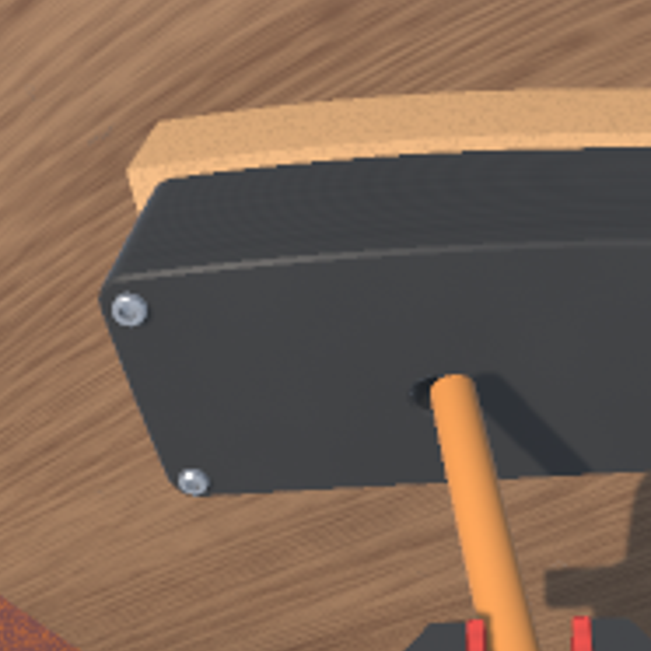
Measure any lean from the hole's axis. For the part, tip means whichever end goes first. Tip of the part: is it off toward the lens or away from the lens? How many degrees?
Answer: Toward the lens, 5°
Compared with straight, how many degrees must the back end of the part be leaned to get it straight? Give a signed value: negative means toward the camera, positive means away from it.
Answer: -5°
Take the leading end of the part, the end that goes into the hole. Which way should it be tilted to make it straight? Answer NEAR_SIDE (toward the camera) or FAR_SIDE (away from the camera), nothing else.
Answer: FAR_SIDE
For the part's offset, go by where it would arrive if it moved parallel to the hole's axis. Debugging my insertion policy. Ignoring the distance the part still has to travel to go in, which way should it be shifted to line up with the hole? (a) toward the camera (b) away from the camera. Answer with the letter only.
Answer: b
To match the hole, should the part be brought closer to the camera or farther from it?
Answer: Farther
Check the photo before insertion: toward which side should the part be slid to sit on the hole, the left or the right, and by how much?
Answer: The left, 2.7 mm
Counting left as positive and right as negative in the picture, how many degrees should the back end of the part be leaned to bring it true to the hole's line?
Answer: 8°
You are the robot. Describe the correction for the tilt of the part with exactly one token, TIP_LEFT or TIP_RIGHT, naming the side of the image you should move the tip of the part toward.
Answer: TIP_RIGHT
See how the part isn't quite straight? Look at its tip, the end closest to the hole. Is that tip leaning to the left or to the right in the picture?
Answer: Left
